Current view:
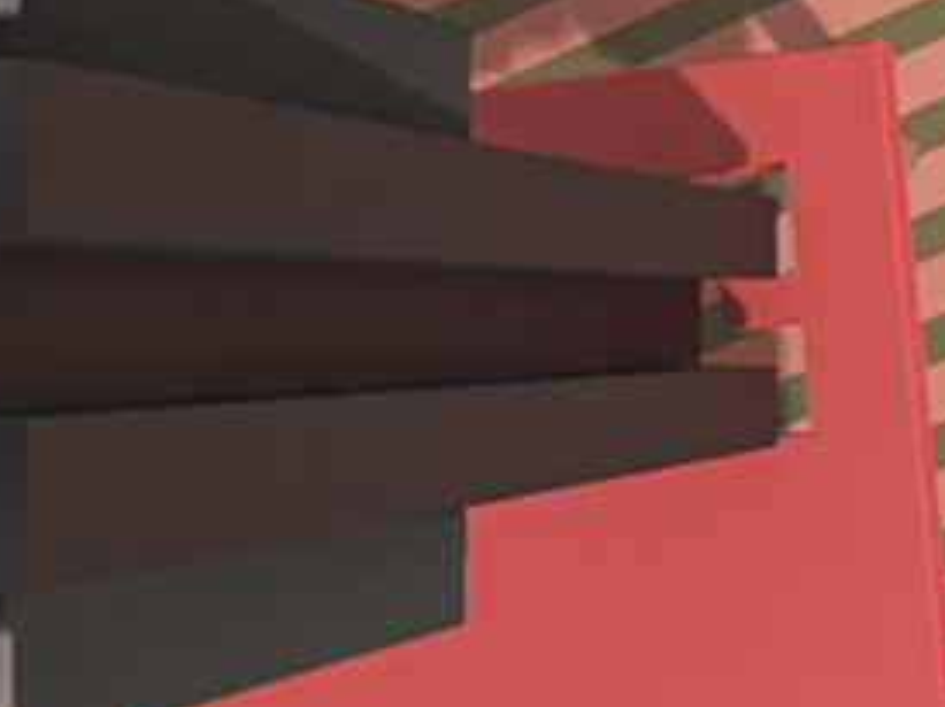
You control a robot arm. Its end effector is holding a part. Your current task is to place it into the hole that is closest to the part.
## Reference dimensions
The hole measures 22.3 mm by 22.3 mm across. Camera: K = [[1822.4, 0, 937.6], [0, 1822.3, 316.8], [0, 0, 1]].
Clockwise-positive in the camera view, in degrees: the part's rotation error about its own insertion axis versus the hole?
6°

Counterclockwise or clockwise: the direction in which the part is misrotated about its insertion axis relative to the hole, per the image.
clockwise

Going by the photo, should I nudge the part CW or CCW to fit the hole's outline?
Nudge it 6° CCW.

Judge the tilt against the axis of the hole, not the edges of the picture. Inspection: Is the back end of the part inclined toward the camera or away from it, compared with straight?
The back end is inclined 7° away from the camera.

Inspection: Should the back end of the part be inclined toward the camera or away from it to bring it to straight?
The back end should be inclined 7° toward the camera.

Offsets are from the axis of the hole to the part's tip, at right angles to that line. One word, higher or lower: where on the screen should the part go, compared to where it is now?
higher

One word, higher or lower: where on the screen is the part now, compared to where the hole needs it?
lower

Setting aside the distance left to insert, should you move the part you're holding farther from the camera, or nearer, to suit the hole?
Farther
